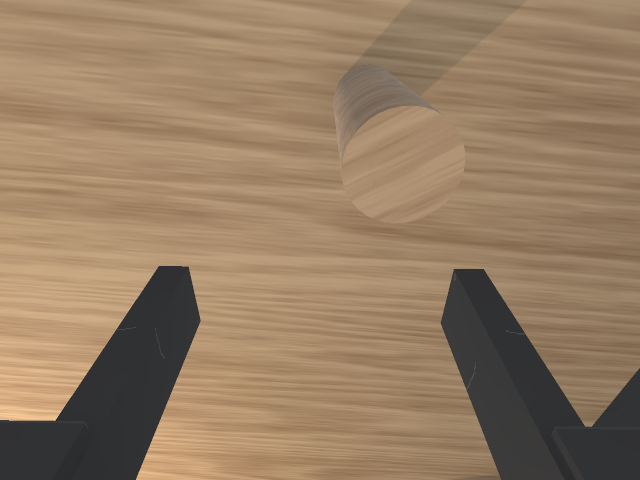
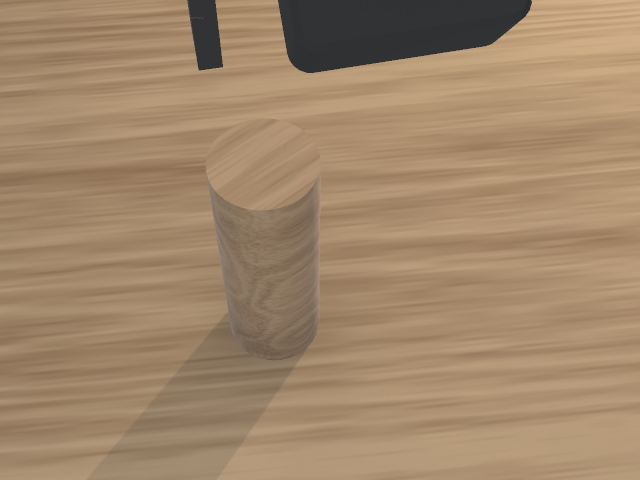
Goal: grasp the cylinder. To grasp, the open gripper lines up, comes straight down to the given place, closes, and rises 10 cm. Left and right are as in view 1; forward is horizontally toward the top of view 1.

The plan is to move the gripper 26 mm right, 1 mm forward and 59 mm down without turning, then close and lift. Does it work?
No.

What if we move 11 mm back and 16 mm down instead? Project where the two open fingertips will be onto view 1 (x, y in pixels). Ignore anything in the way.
[217, 284] and [424, 286]
